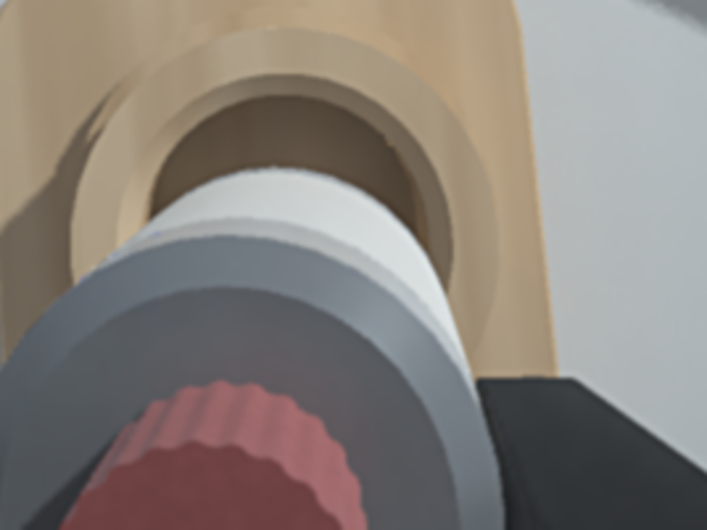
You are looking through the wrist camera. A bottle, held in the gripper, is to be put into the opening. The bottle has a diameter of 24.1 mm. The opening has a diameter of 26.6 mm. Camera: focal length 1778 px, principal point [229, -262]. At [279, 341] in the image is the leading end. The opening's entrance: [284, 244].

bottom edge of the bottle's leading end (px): [279, 491]
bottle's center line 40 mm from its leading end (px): [241, 474]
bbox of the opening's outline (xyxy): [138, 95, 431, 396]
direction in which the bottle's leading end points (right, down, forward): [0.07, 0.17, 0.98]
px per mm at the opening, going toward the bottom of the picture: 11.4
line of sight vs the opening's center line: 6.9°
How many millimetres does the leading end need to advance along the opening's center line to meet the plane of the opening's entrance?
Hard to tell when looking along the axis: about 29 to 47 mm. A look from the side would settle it.
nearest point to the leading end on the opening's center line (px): [289, 307]
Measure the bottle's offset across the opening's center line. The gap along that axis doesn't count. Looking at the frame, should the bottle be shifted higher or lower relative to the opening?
Higher
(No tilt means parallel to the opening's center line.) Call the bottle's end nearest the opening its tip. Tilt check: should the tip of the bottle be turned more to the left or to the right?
left
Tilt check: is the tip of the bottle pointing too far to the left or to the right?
right
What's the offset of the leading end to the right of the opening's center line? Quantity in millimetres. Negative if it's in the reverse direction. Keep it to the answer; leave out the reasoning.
-0.8
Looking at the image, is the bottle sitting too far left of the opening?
Yes
